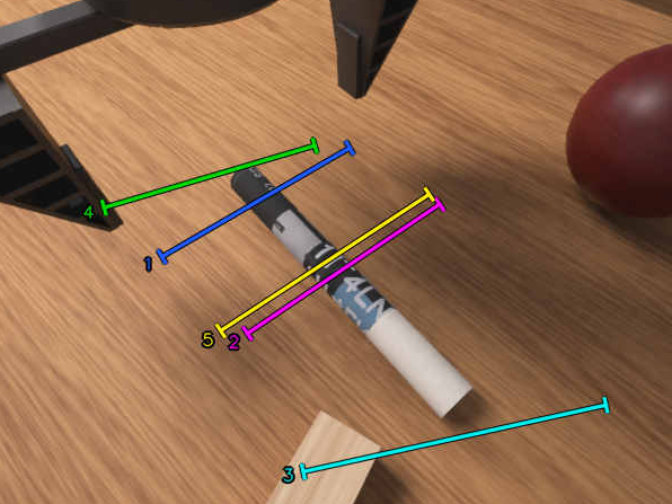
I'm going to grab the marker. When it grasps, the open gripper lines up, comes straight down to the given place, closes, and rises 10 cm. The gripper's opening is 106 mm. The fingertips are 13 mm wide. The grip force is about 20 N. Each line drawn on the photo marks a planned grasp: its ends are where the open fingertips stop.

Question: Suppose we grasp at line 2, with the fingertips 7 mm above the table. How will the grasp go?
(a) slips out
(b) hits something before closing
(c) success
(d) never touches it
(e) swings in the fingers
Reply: c
